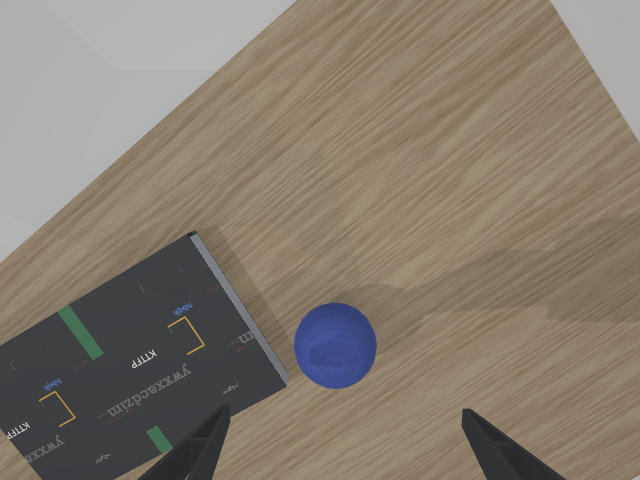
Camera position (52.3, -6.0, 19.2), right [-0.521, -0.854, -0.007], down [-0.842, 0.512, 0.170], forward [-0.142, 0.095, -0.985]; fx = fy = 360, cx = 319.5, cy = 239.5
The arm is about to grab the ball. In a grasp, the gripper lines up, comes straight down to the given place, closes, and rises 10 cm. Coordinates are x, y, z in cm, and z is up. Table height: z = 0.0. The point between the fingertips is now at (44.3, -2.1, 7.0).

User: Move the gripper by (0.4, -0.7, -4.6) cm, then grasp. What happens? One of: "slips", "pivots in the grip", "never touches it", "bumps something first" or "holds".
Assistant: holds
